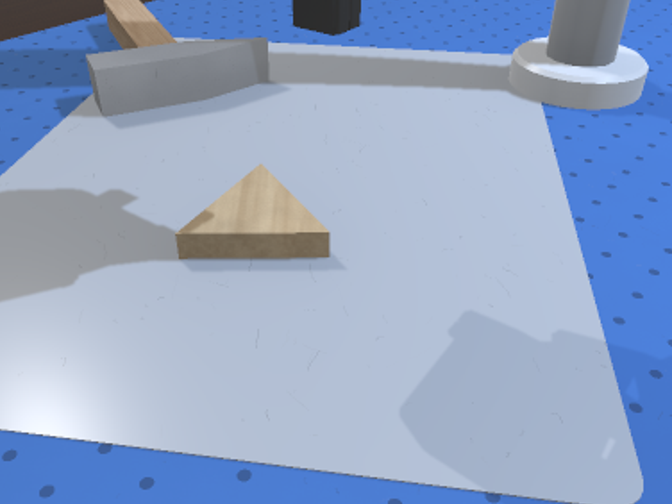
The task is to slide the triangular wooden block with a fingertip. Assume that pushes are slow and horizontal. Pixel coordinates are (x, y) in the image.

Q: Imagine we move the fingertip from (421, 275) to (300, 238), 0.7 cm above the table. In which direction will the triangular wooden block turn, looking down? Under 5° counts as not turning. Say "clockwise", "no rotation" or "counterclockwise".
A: no rotation
